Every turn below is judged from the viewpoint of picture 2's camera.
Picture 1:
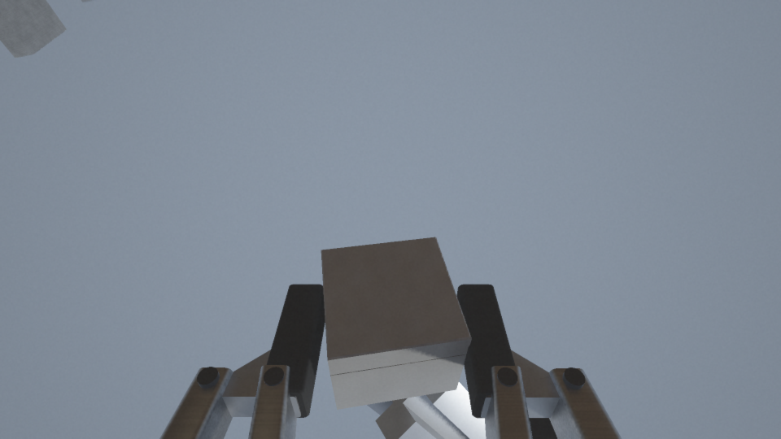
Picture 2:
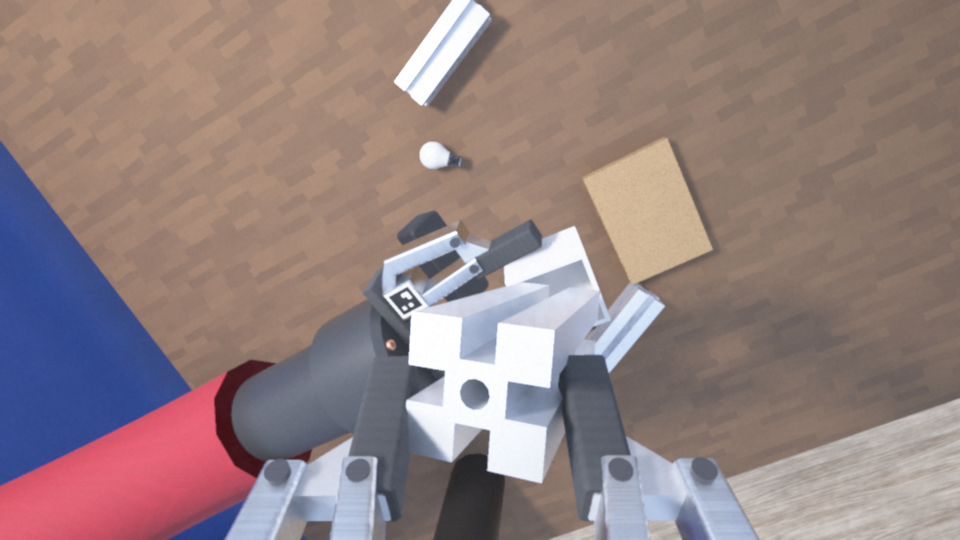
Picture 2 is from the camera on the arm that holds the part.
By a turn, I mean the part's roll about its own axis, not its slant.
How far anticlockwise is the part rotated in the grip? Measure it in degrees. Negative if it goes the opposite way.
-5
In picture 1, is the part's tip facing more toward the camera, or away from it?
toward
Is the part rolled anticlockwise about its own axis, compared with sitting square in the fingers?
no
